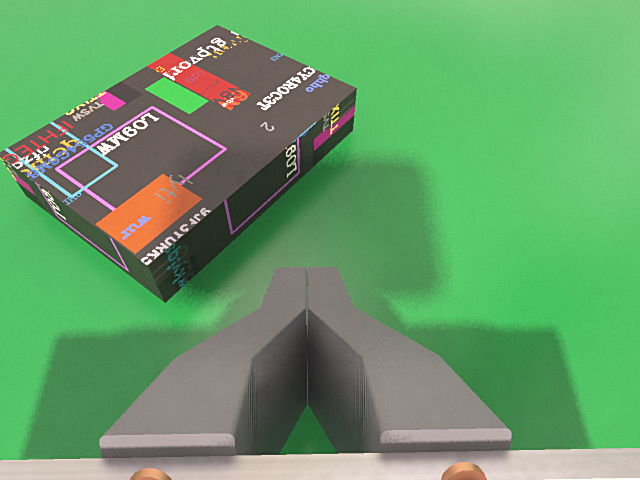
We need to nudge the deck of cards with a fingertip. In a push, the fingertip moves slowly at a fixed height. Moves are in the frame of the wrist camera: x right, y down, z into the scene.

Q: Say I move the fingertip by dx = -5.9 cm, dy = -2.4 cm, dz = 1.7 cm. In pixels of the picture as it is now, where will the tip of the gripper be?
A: (105, 218)

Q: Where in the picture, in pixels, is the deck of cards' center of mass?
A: (195, 140)

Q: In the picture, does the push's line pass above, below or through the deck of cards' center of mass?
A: Below it

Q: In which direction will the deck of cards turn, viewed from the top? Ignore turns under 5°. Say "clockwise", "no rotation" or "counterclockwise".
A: clockwise
